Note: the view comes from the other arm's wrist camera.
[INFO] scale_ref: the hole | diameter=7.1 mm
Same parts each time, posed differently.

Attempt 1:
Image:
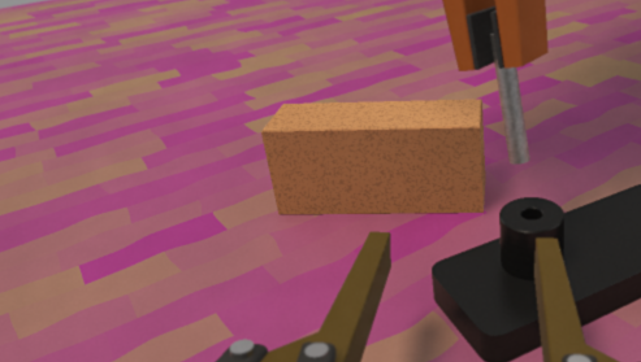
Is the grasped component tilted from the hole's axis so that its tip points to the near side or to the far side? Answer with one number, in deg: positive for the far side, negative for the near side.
-10
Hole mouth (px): (531, 213)

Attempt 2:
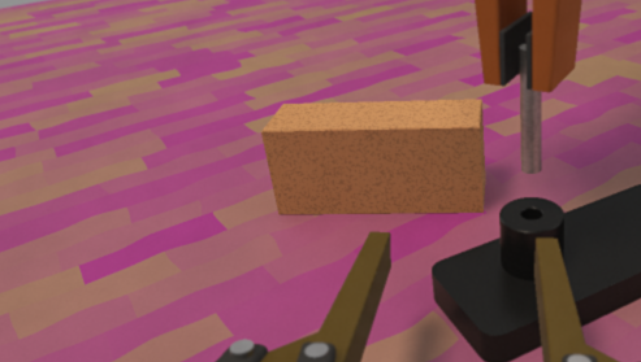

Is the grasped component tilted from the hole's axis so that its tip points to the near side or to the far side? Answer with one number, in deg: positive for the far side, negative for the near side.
0
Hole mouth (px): (531, 213)

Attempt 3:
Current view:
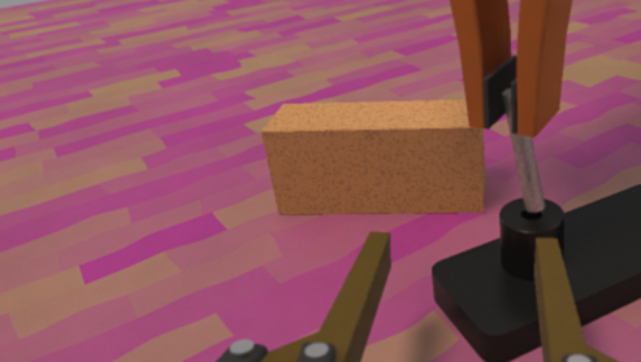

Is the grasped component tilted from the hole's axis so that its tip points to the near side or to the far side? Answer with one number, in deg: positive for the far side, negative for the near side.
-3
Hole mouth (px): (531, 213)

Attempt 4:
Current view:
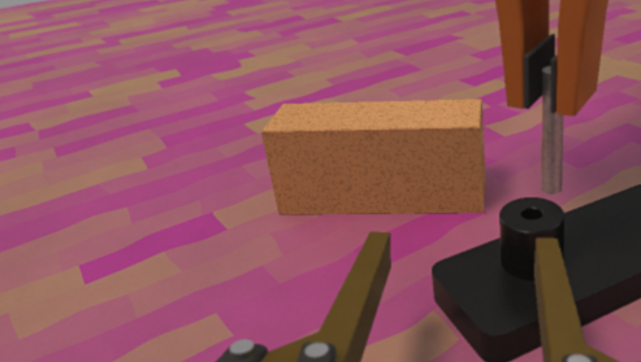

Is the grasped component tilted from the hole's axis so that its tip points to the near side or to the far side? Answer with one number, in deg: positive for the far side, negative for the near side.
0
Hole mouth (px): (531, 213)

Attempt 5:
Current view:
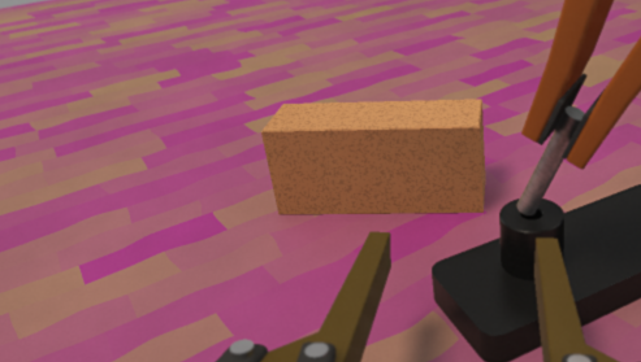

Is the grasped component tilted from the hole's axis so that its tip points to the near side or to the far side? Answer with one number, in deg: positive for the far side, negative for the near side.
10
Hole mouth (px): (531, 213)

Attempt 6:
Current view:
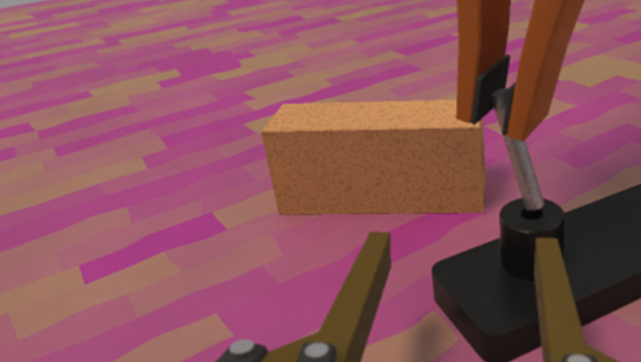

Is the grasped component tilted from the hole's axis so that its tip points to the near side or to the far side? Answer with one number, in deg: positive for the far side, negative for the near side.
-7
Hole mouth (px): (531, 213)

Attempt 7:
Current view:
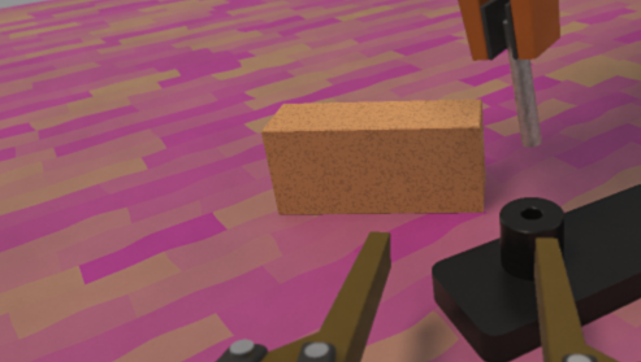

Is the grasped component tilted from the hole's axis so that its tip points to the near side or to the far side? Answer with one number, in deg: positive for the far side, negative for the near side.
-3
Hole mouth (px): (531, 213)

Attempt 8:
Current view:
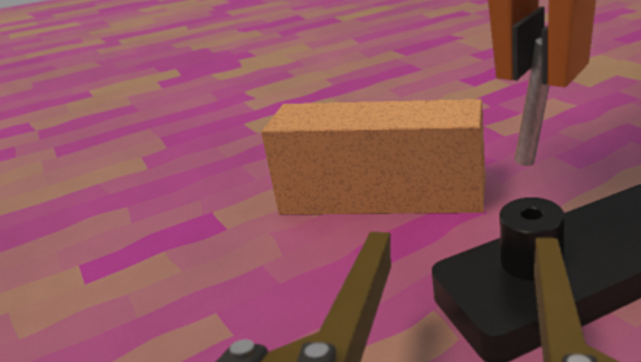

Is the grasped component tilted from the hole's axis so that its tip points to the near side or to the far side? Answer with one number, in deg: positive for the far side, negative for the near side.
3
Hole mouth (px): (531, 213)
